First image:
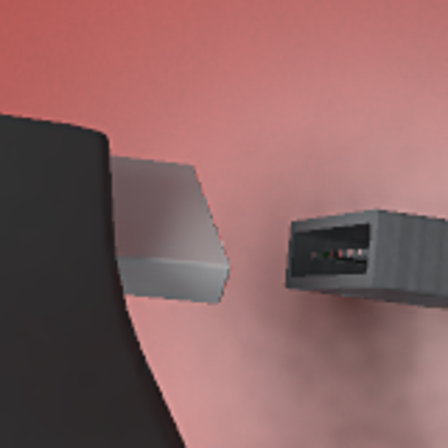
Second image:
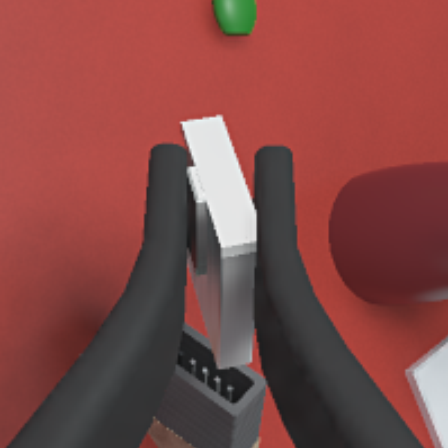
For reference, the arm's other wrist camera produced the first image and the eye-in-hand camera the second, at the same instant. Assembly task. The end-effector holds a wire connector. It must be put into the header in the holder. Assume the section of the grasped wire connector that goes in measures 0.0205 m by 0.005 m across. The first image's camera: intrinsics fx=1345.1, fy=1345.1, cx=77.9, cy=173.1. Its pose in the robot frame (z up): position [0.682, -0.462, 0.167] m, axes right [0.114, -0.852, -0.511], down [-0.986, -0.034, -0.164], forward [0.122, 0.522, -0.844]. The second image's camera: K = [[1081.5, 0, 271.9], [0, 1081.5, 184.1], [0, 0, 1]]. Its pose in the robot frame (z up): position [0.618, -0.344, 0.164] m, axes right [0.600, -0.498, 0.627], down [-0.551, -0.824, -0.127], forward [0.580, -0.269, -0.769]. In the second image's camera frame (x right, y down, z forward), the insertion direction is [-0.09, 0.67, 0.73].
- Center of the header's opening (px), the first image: (328, 251)
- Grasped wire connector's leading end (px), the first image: (206, 231)
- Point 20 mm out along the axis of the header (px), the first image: (162, 228)
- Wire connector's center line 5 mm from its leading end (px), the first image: (162, 226)
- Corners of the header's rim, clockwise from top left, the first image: (294, 232), (371, 222), (367, 273), (289, 277)
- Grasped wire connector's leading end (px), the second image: (217, 309)
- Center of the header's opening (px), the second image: (193, 356)
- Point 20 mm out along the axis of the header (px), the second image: (198, 279)
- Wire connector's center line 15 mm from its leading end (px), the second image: (219, 244)
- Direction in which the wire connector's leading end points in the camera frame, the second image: [-0.05, 0.67, 0.74]
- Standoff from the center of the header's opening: 16.2 mm
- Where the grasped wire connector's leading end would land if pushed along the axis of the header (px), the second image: (212, 369)
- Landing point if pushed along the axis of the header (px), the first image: (342, 250)
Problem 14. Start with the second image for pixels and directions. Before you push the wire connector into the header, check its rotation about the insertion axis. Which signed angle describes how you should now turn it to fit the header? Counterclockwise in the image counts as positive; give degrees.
+37.1°
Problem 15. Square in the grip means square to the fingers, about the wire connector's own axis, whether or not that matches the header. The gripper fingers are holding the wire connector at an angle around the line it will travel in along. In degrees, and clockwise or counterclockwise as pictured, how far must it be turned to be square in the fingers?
14.6 degrees, clockwise
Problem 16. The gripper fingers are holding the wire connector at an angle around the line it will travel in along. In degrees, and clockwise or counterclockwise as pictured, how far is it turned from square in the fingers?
14.6 degrees, counterclockwise
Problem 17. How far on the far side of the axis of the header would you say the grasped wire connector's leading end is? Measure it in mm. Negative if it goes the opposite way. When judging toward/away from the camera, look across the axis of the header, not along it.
-2.2
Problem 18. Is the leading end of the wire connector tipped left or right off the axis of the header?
Right
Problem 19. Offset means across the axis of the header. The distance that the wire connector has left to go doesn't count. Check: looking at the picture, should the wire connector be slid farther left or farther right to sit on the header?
Farther left
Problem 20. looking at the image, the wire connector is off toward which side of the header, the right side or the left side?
the right side
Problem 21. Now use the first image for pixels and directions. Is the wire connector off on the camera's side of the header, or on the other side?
the camera's side
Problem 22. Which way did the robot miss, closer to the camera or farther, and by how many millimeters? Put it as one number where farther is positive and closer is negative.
-3.8 mm
